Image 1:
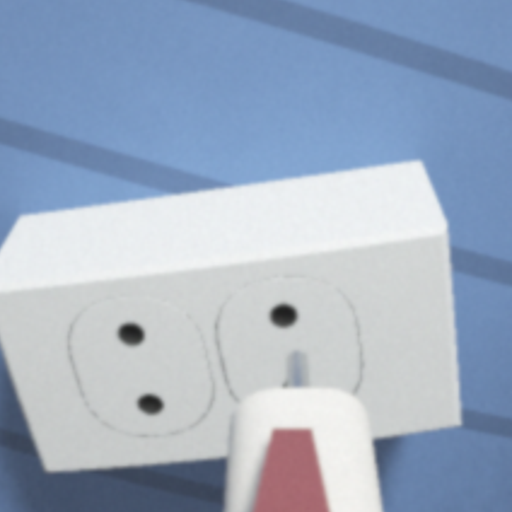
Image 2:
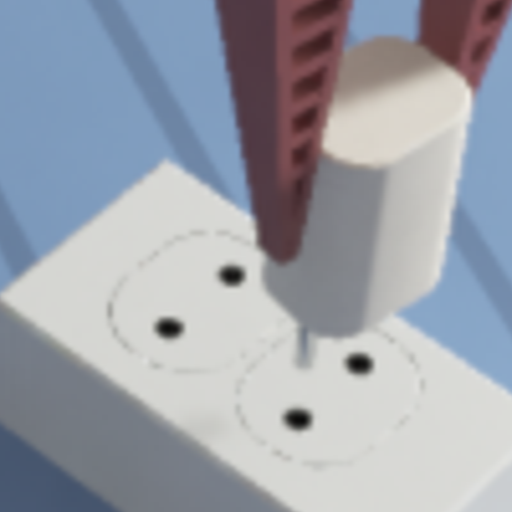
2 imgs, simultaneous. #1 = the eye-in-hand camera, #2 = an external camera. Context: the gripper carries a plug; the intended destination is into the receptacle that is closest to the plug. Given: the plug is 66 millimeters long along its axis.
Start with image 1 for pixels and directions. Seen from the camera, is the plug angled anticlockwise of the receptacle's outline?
No
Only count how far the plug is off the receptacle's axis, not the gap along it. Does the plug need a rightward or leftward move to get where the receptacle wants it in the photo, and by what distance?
Leftward, 1 mm
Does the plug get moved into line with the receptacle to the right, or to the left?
left
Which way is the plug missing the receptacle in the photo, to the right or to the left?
It's missing it to the right.
